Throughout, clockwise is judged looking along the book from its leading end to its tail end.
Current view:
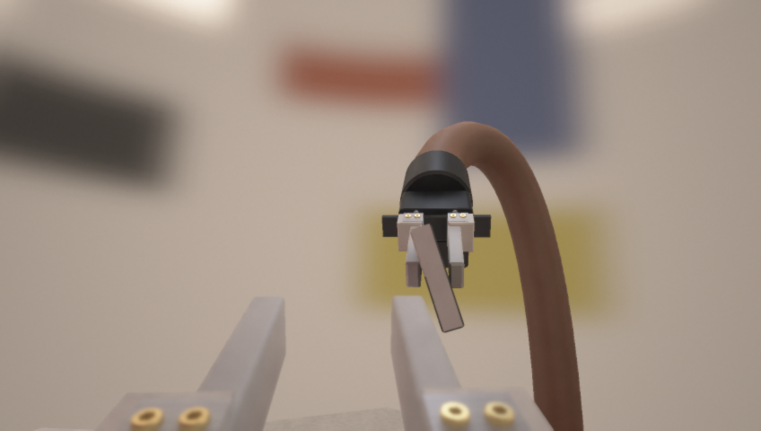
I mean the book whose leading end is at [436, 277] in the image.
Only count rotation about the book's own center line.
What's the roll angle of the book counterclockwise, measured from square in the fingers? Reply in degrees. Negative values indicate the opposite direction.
18
